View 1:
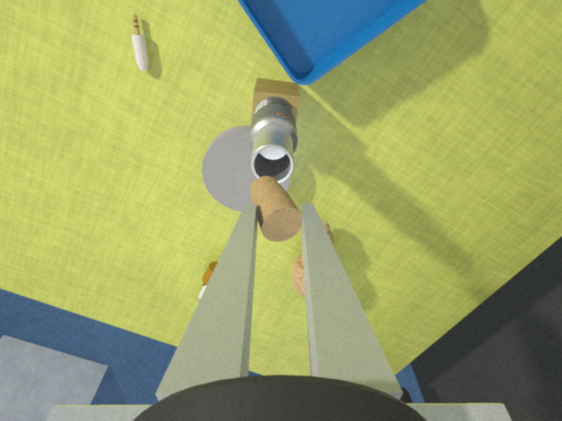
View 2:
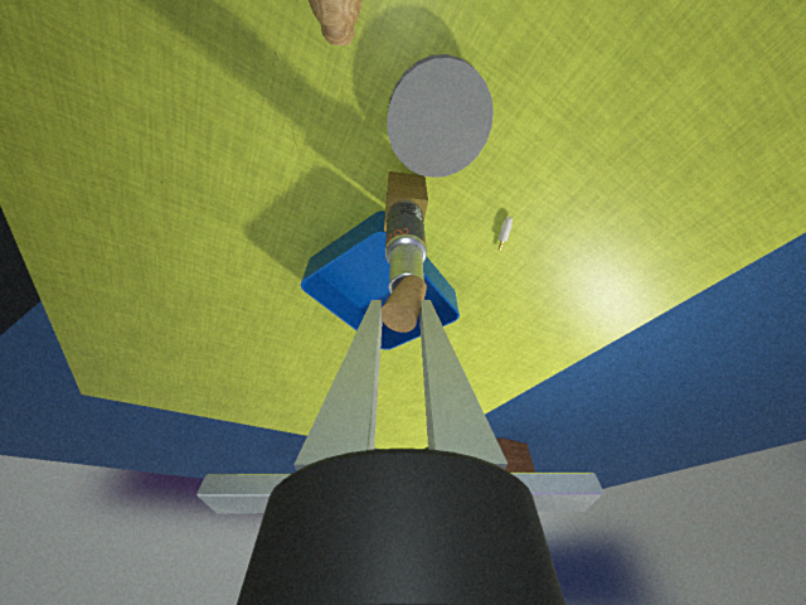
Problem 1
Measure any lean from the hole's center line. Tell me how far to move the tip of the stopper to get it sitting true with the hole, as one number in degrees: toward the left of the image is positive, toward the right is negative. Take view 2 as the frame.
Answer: 18°

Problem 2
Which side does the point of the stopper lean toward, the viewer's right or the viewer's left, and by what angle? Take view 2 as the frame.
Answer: The viewer's right, 18°

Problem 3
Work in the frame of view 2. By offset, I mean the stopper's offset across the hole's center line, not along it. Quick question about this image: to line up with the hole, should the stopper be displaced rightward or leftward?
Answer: It should be displaced leftward.

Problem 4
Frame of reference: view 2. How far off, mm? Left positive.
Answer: -4.6 mm

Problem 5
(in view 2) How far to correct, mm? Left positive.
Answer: 4.6 mm

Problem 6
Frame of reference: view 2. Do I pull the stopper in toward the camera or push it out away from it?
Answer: Push it out away from the camera, 9.2 mm.

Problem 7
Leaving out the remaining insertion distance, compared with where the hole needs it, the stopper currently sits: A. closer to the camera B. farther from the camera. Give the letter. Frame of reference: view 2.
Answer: A

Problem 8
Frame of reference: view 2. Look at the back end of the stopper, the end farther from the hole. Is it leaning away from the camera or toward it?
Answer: Toward it

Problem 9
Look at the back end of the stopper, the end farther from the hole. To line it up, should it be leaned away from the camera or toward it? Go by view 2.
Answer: Away
